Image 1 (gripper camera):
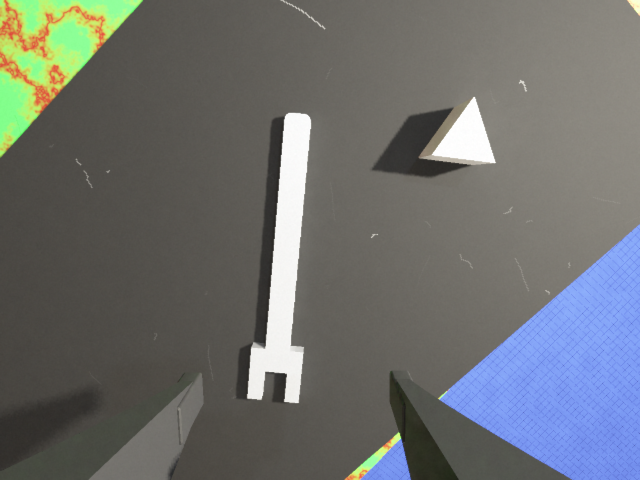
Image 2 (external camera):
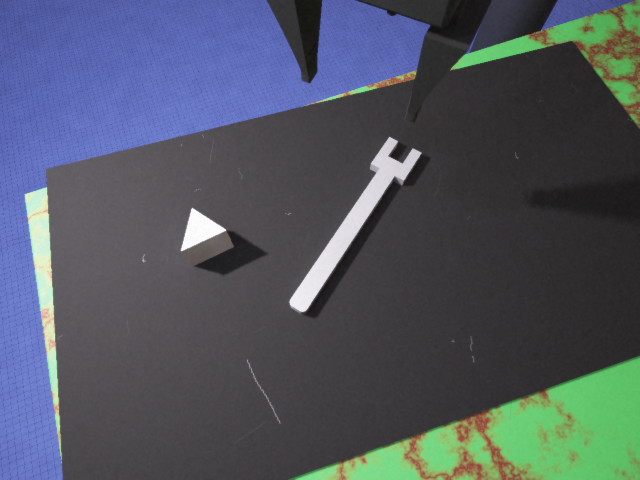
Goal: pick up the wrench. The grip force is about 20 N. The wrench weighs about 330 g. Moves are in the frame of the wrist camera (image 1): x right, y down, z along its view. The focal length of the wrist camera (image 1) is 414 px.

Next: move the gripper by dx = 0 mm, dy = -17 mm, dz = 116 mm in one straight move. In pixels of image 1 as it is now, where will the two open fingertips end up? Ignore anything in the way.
(253, 298) and (359, 296)

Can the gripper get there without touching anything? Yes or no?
Yes
